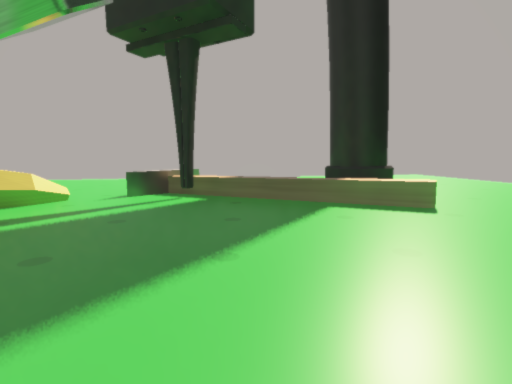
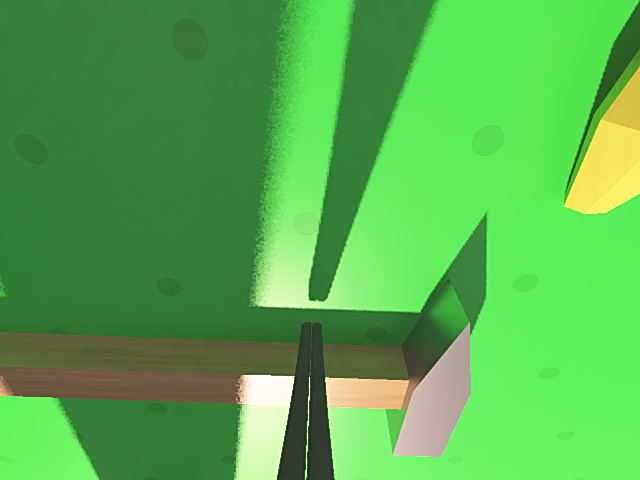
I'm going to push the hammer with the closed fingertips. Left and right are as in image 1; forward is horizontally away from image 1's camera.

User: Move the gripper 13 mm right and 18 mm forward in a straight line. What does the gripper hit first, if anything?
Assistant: The hammer
